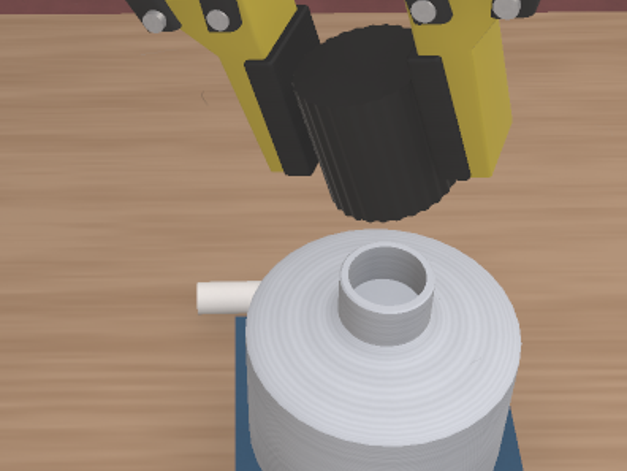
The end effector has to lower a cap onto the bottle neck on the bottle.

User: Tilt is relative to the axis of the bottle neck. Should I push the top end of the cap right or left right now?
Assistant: Right
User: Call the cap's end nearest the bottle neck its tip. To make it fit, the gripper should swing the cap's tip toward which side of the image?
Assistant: Left
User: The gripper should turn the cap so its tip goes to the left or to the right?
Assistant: So the tip goes to the left.
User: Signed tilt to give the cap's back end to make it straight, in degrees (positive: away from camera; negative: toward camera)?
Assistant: -4°
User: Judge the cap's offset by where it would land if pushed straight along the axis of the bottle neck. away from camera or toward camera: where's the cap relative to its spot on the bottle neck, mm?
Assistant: toward camera, 2 mm
